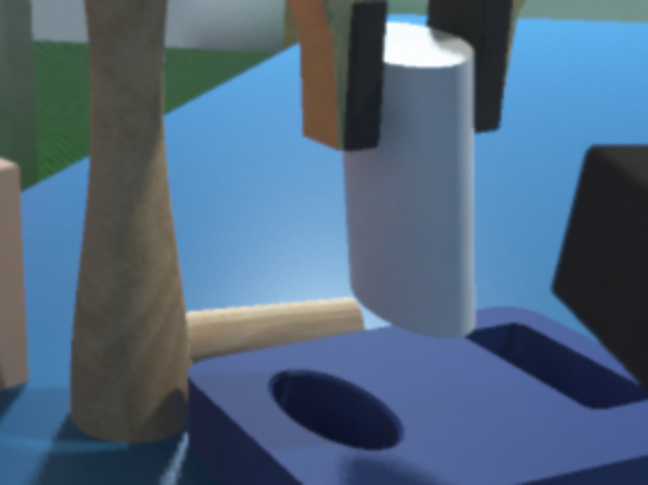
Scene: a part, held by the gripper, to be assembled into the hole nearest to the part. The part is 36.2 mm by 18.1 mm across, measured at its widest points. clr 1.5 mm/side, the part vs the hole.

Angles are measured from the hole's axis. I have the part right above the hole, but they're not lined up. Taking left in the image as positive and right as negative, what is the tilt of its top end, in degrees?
5.5°

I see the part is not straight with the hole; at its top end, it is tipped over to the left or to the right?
It is tipped to the left.

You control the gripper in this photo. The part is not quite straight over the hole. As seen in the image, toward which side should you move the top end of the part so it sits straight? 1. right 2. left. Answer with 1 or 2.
1

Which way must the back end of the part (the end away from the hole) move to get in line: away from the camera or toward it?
Away from the camera

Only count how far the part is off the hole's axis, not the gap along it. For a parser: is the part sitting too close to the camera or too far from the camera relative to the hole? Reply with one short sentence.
It is too far from the camera.

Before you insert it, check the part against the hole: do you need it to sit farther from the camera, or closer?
Closer

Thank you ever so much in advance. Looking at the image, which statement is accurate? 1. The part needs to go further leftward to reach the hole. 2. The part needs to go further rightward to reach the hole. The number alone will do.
1
